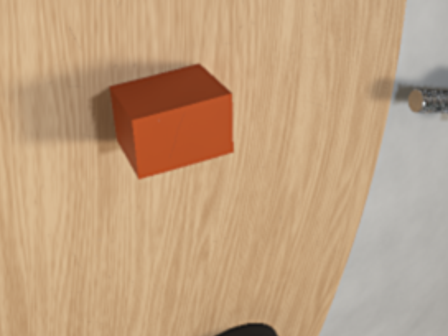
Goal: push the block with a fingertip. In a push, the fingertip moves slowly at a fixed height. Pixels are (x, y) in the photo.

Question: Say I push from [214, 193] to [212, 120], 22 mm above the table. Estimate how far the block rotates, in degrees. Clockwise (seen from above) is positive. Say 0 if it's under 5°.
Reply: -23
